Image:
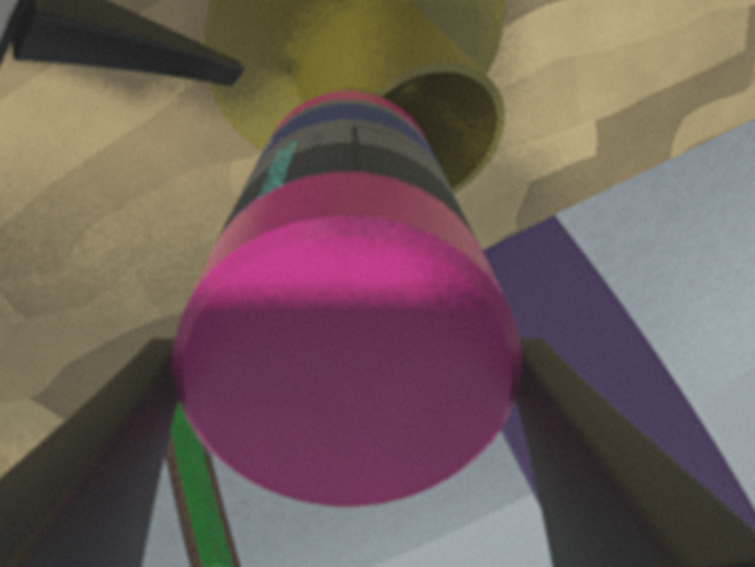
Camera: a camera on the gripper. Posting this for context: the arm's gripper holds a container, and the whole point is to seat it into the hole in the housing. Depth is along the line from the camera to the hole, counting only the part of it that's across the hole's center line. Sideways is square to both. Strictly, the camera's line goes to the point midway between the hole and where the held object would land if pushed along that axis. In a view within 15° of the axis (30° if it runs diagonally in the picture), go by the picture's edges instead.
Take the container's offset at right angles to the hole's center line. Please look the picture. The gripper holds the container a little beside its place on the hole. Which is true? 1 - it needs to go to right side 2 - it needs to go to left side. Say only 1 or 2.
1
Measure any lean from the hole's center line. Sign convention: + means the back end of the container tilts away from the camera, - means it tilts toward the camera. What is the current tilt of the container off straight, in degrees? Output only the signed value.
-28.8
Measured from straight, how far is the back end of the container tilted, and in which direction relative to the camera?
28.8°, toward the camera
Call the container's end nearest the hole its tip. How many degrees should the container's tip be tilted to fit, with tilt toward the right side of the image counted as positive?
-4.8°
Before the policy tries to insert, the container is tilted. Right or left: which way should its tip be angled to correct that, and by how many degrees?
Left, 4.8 degrees
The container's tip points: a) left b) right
b
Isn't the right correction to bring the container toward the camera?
No
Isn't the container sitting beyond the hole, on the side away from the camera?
No
